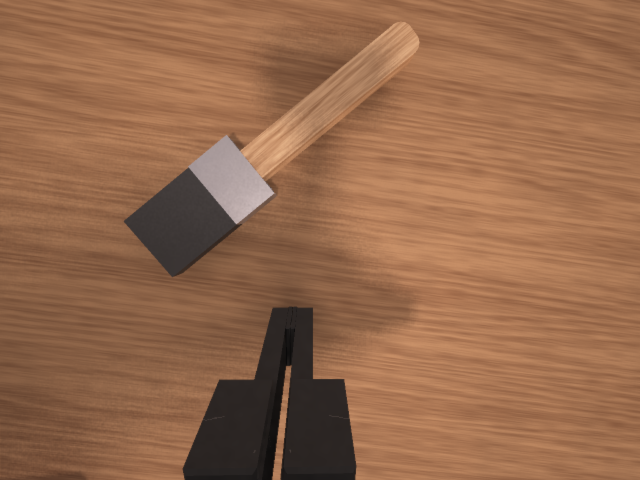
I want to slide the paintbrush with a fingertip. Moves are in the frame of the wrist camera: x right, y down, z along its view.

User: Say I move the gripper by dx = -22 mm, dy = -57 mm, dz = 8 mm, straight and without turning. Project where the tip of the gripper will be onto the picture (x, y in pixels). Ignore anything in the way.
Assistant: (258, 224)

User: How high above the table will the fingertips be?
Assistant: -5 mm

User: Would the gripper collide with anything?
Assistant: Yes

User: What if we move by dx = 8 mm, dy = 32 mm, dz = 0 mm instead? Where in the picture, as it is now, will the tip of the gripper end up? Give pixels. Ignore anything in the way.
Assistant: (306, 380)
